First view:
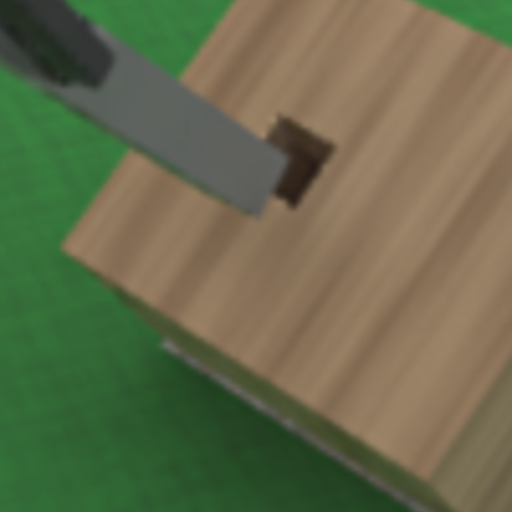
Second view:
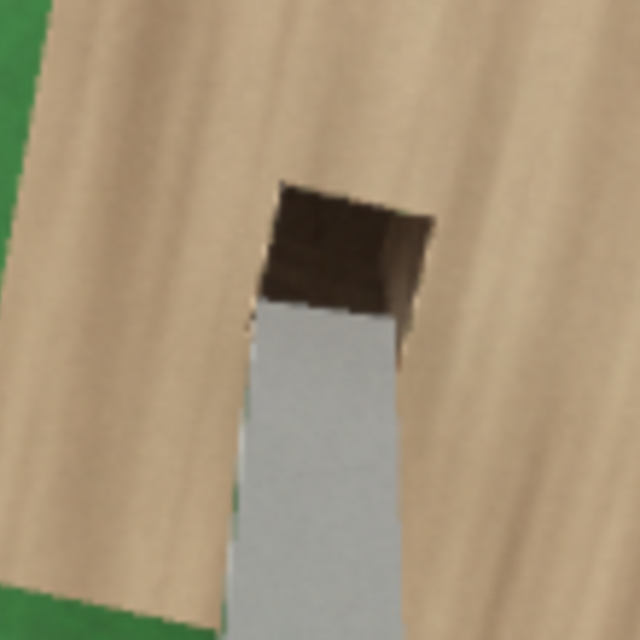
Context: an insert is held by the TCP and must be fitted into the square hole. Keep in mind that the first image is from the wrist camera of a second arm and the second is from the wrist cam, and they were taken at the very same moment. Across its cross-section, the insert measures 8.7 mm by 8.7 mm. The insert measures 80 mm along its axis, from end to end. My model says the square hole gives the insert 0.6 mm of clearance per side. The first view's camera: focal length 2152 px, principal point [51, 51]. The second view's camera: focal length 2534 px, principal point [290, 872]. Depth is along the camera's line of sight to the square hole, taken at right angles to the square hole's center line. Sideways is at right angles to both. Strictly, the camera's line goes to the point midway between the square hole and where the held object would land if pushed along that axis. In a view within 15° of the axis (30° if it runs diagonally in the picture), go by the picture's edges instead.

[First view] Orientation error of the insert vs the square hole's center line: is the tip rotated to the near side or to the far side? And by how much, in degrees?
Far side, 3 deg
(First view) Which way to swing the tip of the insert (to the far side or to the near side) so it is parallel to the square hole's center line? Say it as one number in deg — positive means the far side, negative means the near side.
-3
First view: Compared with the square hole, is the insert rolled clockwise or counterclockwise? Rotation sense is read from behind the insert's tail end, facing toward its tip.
Counterclockwise
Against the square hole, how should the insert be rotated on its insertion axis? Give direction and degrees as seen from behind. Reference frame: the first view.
Clockwise 5°
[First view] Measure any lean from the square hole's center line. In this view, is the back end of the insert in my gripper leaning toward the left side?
Yes
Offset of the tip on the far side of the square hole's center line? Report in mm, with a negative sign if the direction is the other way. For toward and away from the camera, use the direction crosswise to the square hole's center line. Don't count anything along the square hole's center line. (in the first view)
-1.1
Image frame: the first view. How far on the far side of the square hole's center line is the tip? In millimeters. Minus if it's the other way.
-1.1
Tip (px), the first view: [247, 176]
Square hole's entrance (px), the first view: [286, 161]
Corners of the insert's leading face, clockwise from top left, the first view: [235, 134], [289, 158], [259, 219], [206, 195]
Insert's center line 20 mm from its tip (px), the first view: [174, 129]
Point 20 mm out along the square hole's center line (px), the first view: [229, 93]
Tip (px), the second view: [316, 373]
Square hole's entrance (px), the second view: [340, 278]
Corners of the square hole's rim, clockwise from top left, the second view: [282, 184], [433, 219], [396, 368], [249, 335]
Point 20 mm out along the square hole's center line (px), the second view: [346, 353]
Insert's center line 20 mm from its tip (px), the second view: [310, 509]
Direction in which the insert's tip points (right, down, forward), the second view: [0.02, -0.55, 0.83]
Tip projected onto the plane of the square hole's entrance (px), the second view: [315, 354]
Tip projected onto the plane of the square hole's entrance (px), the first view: [261, 192]
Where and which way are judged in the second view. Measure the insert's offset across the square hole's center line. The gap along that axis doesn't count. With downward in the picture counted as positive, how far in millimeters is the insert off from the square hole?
+5.0 mm
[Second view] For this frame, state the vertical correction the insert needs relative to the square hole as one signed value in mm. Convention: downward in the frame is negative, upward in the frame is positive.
+5.0 mm
